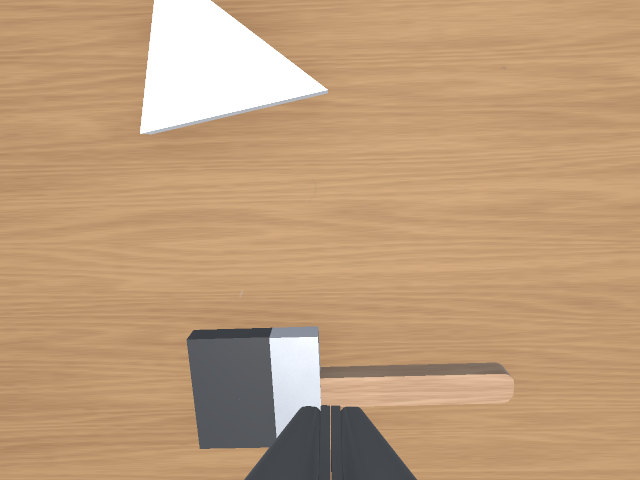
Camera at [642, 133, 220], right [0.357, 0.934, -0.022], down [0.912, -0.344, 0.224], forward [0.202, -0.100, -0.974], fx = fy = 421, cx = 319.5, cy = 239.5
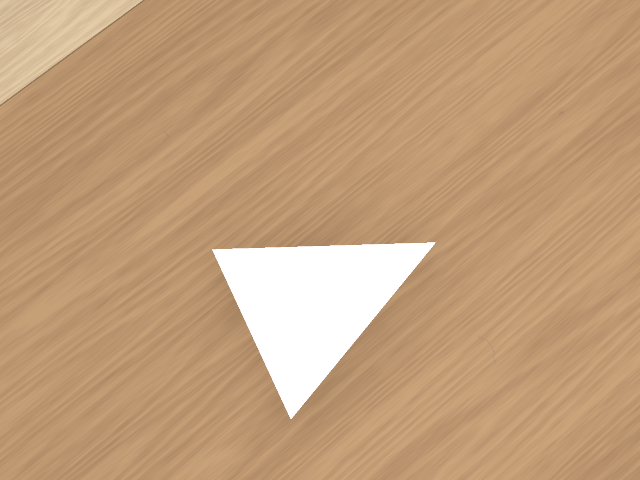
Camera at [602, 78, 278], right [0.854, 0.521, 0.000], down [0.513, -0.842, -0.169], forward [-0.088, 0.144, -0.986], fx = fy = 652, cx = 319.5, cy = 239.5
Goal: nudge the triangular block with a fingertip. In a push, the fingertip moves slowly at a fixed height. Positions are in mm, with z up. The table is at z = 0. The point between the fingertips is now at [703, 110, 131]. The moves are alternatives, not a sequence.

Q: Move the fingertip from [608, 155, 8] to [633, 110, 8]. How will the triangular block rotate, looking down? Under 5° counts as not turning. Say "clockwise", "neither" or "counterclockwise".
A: clockwise

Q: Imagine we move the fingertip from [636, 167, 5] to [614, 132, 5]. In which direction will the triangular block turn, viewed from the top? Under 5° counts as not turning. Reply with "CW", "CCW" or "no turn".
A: no turn

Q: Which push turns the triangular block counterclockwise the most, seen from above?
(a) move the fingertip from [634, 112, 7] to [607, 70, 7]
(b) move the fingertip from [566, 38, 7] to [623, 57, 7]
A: (b)

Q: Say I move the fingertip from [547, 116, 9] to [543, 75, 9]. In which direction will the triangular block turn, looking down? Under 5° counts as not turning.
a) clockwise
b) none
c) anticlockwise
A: c

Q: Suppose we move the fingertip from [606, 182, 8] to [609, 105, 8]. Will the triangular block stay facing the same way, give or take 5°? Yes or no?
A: No

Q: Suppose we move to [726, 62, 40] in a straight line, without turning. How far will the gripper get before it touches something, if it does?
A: All the way

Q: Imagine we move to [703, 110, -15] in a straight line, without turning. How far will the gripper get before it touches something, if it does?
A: About 132 mm

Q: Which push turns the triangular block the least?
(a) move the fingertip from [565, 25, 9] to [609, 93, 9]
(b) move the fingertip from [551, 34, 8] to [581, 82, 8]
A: (b)

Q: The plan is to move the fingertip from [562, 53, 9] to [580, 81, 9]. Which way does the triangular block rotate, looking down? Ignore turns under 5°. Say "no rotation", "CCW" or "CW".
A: no rotation
